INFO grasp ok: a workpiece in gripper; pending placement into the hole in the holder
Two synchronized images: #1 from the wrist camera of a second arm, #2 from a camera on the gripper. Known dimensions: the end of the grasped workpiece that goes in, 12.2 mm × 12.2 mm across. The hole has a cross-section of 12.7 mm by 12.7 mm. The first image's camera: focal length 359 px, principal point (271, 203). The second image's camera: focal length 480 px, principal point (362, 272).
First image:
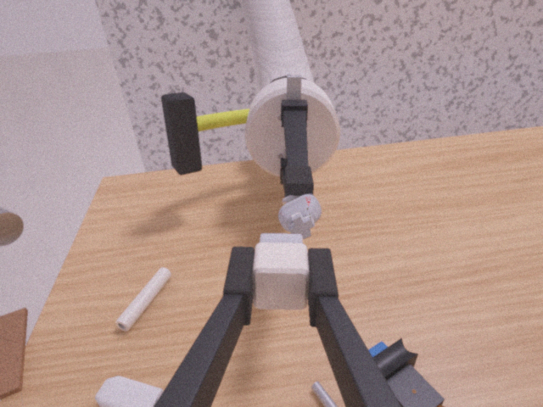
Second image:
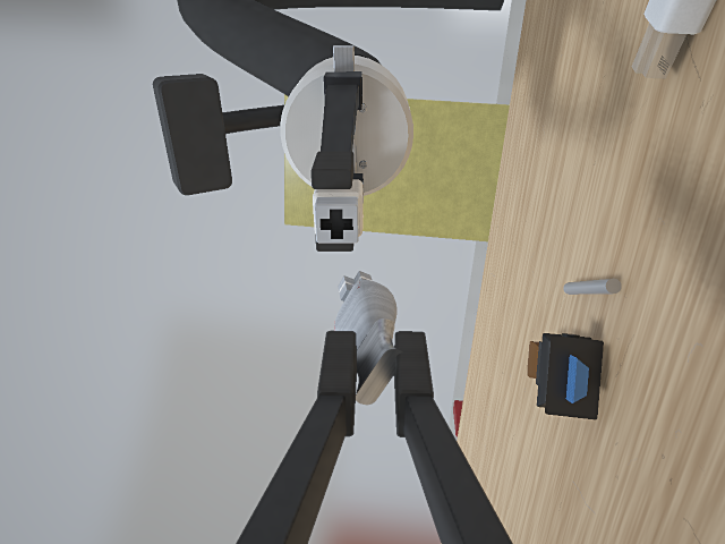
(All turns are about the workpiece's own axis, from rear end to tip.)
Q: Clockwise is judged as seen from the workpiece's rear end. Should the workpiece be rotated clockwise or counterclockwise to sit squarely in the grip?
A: counterclockwise
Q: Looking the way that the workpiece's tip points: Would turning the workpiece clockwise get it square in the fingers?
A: no
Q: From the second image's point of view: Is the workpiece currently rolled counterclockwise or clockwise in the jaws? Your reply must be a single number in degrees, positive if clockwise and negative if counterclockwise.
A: 29
